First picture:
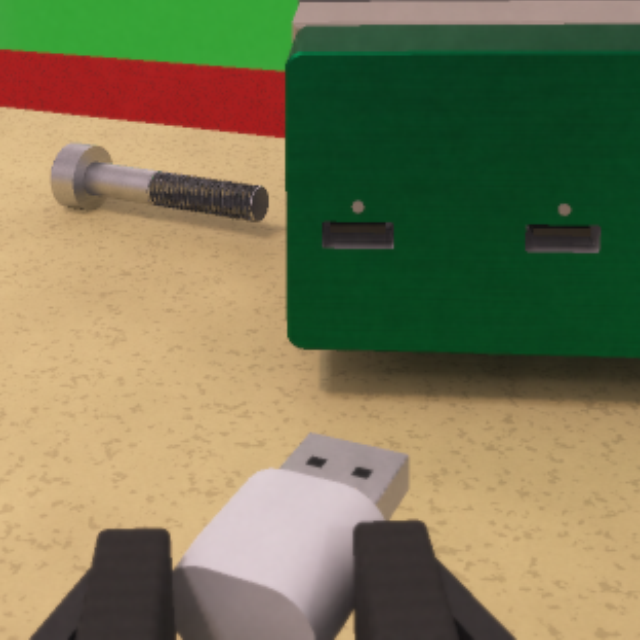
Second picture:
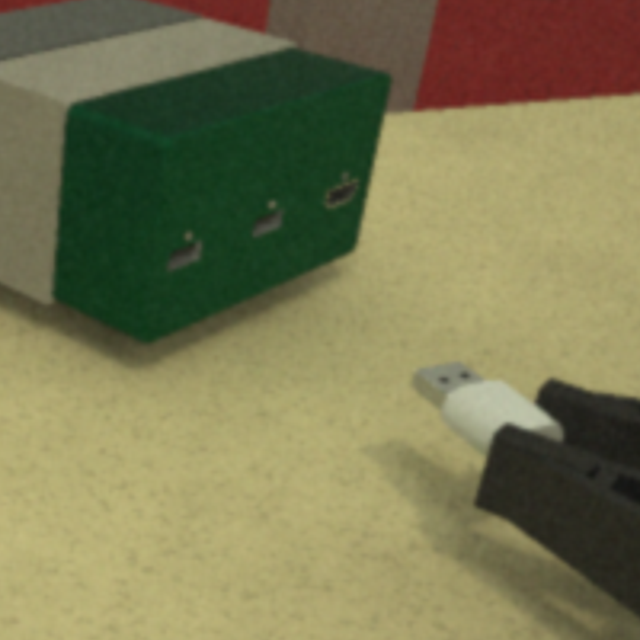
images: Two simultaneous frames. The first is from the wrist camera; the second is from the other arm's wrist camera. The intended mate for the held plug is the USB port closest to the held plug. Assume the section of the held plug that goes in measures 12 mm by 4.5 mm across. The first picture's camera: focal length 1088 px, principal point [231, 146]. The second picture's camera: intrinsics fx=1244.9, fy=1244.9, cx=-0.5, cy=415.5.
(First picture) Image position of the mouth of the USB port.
[357, 235]
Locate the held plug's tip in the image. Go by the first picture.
[358, 459]
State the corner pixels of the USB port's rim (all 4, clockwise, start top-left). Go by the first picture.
[321, 221], [394, 222], [393, 249], [321, 248]
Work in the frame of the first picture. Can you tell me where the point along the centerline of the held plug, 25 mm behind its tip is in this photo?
[259, 592]
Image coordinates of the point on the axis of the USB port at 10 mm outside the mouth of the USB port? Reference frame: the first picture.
[358, 255]
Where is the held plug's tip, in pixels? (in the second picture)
[434, 373]
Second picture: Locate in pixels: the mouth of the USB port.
[185, 255]
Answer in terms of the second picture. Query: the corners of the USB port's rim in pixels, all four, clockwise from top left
[170, 252], [202, 240], [199, 258], [167, 271]
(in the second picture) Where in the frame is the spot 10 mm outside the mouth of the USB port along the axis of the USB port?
[217, 269]
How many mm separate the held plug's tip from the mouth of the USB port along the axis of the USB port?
69.3 mm
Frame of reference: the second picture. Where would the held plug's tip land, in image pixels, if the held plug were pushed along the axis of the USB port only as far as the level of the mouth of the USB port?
[183, 267]
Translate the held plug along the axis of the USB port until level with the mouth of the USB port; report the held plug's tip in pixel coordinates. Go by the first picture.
[356, 251]
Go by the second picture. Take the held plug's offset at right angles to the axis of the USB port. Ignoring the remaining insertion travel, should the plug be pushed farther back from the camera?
No.
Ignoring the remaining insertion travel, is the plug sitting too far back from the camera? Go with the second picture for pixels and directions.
Yes.
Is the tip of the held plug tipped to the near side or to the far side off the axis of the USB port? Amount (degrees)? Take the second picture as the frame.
Far side, 18.8 degrees
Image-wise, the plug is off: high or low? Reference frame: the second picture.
Low
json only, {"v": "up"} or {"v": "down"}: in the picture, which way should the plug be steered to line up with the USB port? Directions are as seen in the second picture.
{"v": "up"}
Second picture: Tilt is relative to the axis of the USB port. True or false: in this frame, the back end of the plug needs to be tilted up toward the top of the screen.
True
